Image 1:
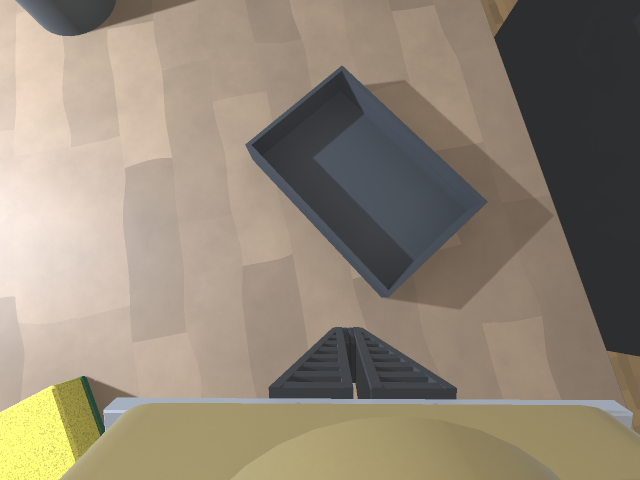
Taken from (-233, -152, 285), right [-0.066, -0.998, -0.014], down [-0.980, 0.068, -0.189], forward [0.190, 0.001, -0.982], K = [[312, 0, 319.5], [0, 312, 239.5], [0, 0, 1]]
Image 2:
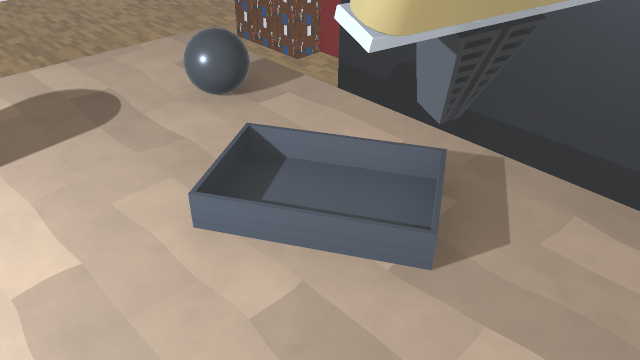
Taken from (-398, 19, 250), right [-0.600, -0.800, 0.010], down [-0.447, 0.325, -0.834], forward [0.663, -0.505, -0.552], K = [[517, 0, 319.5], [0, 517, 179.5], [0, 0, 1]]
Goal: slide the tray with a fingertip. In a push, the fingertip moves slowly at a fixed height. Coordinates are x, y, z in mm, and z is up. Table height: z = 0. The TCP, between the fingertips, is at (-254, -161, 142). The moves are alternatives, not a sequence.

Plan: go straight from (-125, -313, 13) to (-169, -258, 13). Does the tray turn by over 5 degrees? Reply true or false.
true

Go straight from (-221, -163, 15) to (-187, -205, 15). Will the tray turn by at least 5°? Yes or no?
Yes

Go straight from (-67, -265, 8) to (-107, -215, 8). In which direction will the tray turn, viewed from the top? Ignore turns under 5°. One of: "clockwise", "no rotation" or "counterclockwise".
no rotation

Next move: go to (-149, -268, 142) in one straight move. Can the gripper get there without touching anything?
Yes.

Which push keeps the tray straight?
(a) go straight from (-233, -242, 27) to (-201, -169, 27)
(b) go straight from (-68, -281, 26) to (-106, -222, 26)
(b)

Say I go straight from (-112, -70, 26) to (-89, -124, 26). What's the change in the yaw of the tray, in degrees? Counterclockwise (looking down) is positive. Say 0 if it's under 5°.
-15

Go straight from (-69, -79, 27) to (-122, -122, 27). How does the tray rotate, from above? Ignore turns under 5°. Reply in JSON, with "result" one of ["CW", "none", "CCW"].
{"result": "CCW"}

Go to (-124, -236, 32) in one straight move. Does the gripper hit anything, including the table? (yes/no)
no

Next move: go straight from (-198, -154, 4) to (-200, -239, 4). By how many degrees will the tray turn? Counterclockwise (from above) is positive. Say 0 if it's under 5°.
27

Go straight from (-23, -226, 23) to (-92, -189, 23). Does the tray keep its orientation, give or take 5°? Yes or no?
No

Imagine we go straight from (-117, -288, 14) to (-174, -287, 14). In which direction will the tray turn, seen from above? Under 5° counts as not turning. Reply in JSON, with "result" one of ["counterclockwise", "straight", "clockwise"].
{"result": "clockwise"}
